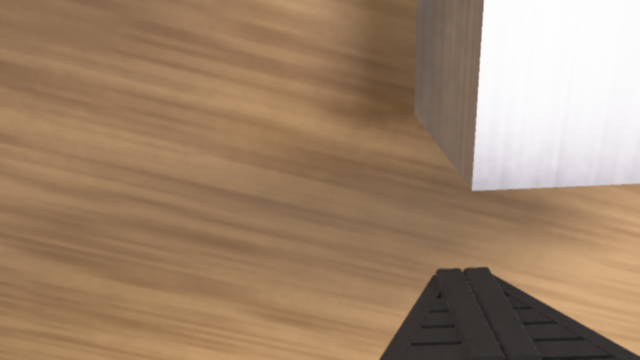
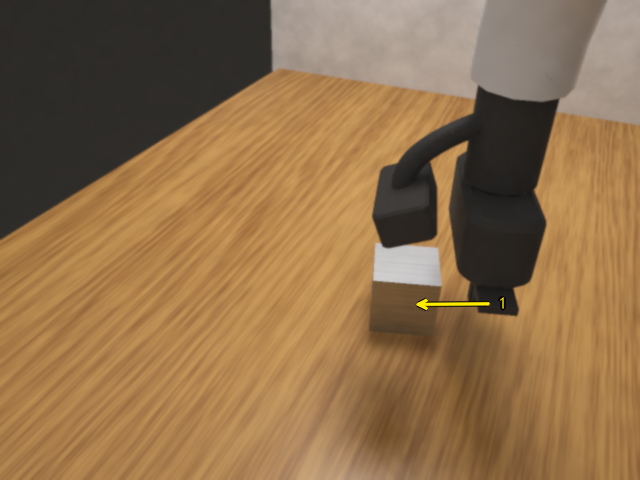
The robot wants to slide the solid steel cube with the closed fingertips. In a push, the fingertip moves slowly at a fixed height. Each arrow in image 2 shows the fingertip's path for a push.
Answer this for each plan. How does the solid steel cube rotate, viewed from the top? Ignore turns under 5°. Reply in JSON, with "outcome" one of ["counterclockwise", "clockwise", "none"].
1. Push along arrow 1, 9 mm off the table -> {"outcome": "none"}
